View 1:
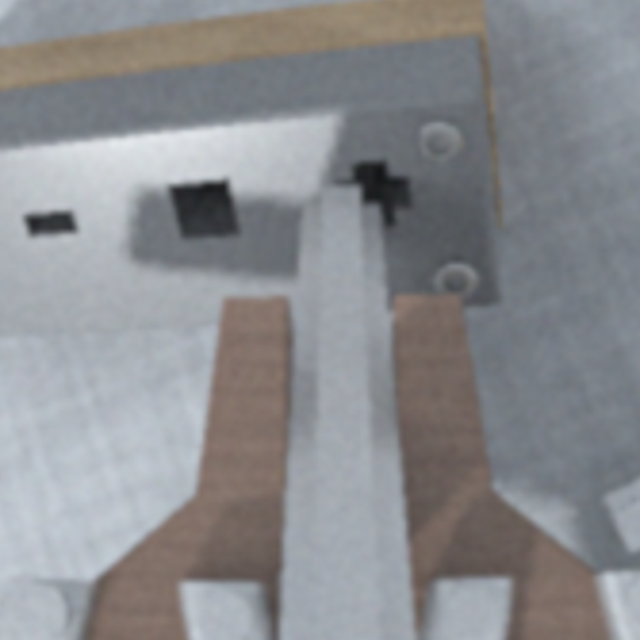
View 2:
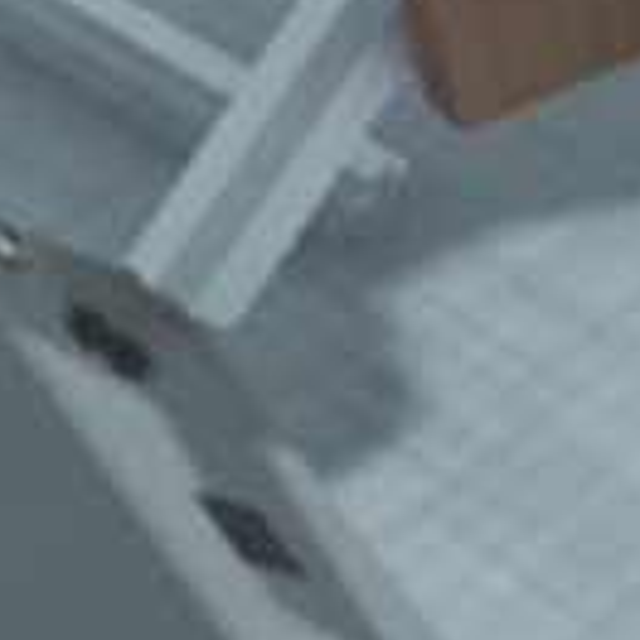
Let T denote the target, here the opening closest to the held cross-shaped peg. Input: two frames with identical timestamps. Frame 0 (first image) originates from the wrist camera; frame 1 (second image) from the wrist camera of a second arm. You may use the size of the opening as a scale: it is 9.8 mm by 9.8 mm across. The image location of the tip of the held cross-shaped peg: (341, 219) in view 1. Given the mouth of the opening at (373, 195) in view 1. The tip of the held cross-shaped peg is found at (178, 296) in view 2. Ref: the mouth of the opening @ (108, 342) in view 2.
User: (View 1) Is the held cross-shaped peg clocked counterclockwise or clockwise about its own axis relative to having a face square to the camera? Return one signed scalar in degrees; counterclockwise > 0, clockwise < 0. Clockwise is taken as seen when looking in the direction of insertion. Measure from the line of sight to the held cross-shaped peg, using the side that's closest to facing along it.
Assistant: 0

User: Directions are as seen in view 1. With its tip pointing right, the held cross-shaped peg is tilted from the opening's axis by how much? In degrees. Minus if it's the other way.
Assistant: -7

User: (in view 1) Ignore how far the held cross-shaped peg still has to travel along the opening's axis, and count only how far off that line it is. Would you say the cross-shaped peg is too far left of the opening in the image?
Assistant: Yes

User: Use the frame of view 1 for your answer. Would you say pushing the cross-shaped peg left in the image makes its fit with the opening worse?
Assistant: Yes

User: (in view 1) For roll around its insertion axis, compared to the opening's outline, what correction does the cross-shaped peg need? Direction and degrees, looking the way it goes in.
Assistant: Counterclockwise 8°

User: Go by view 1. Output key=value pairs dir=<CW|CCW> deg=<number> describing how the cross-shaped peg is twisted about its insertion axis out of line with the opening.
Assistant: dir=CW deg=8

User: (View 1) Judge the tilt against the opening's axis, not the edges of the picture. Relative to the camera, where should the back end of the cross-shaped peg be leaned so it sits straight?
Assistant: Away from the camera

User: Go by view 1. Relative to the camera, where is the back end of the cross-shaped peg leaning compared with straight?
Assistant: Toward the camera
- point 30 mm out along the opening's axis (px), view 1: (348, 318)
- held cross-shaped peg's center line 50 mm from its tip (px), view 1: (344, 482)
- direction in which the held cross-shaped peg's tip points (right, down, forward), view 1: [-0.05, -0.43, 0.90]
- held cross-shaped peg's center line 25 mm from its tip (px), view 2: (350, 39)
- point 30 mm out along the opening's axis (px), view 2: (334, 63)
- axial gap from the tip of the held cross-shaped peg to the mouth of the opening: 0.0077 m
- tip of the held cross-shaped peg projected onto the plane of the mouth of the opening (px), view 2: (121, 366)
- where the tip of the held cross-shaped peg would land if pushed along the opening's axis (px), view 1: (348, 192)

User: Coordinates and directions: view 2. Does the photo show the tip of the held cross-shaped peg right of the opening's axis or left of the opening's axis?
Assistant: right

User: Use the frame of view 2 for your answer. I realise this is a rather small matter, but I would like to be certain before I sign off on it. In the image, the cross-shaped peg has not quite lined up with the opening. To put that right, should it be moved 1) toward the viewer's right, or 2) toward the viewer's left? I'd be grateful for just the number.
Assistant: 2

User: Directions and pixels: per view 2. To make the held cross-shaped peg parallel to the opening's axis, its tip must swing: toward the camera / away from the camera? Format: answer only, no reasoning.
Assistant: away

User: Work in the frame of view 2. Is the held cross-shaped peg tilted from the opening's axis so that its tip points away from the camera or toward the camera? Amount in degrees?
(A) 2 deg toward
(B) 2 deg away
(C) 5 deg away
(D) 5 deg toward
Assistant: D
